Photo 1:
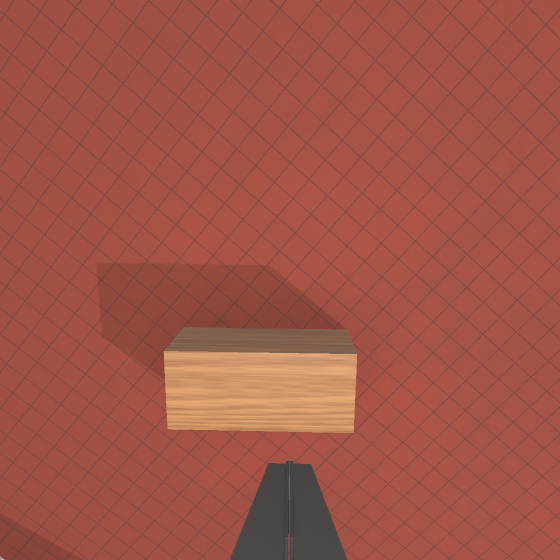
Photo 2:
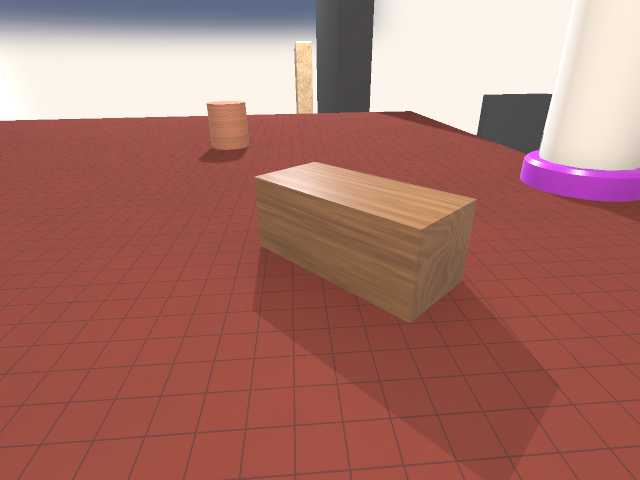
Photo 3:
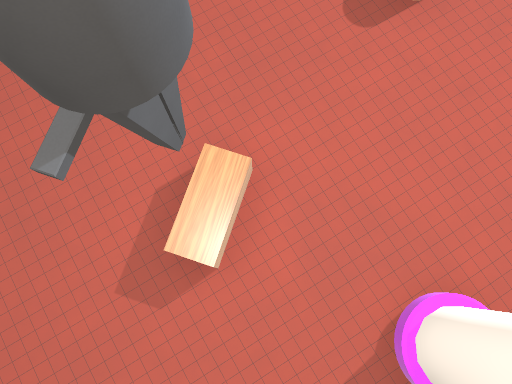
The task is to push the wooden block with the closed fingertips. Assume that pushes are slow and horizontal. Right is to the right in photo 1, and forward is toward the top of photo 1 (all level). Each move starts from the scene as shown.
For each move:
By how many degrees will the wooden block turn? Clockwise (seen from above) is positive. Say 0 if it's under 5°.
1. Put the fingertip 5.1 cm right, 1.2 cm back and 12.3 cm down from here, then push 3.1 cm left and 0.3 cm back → 0
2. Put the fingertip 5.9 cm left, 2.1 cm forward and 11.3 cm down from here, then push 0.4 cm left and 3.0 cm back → -19
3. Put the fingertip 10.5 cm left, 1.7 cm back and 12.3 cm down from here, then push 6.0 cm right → 0
